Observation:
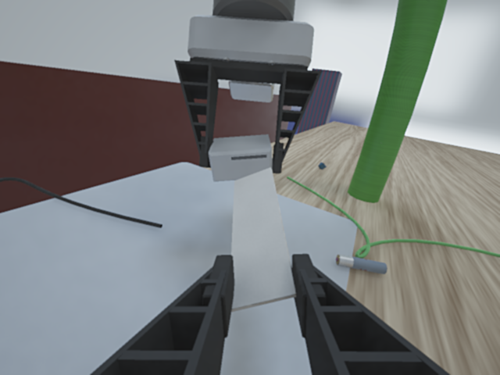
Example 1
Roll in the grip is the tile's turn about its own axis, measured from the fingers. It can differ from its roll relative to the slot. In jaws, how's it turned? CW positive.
-20°
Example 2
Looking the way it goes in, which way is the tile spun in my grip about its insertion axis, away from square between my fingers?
Counterclockwise
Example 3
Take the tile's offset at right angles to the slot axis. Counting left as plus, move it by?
2 mm
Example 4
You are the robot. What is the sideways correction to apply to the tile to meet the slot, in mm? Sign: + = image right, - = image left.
-2 mm
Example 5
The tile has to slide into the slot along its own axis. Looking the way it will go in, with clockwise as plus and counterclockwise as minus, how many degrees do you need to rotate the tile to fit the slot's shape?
+19°
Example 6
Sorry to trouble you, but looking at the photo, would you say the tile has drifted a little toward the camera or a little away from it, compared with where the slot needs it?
away
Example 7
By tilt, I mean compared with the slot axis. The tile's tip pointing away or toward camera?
toward
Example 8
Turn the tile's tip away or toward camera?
away
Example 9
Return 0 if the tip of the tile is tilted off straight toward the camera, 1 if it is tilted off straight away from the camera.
0
